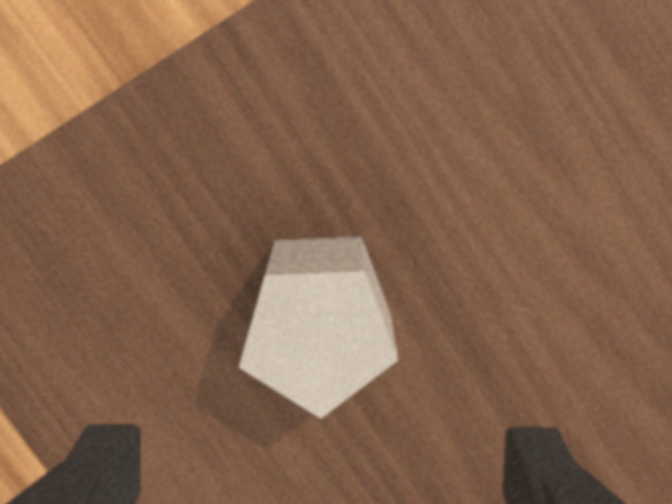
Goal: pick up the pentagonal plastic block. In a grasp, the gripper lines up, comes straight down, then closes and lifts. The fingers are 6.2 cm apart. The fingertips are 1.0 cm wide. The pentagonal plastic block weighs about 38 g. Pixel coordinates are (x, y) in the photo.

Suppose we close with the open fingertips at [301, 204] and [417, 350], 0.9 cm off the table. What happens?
It's held firmly, and lifts cleanly.
